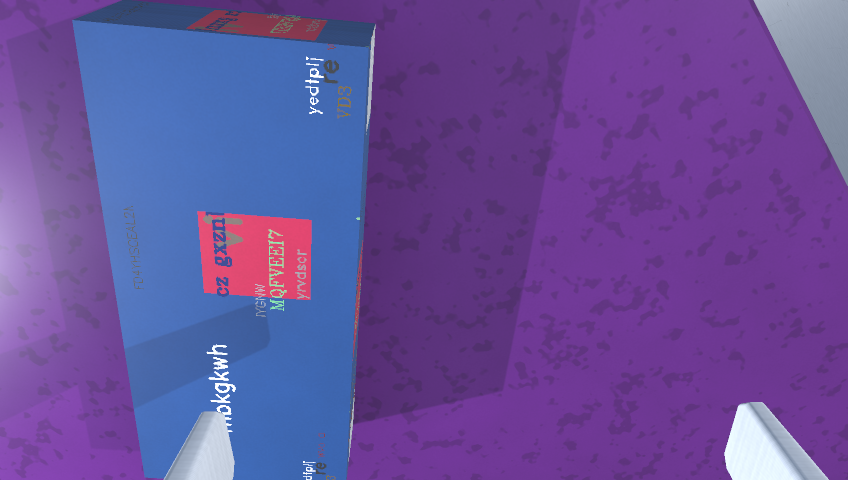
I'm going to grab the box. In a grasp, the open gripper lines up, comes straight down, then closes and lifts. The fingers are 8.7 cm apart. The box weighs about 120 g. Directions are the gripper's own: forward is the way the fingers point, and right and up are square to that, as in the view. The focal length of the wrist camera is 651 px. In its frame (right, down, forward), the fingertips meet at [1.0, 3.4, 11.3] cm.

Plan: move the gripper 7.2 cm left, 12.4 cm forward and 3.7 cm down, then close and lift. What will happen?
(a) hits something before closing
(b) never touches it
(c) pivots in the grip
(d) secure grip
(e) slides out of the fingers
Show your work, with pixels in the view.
Open fingertips: [134, 264] and [371, 260]
Their height above the table: 0.9 cm
Way in: clear.
The fingers overlap it by 2.6 cm from their tips.
Width at the pads: 8.0 cm
Once gripped, the pads press on it about 5° from head-on.
Weight: about 120 g
Center of mass: [248, 273], 0.1 cm horizontally from the middle of where it's gripped
The pads can hold that.
Answer: d

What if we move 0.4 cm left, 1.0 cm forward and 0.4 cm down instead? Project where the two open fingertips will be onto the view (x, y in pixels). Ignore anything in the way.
[222, 412] and [680, 405]

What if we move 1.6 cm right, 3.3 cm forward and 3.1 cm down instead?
[348, 430] and [710, 423]

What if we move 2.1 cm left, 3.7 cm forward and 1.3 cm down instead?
[187, 360] and [560, 354]

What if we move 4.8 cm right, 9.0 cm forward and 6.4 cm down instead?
[466, 376] and [720, 372]
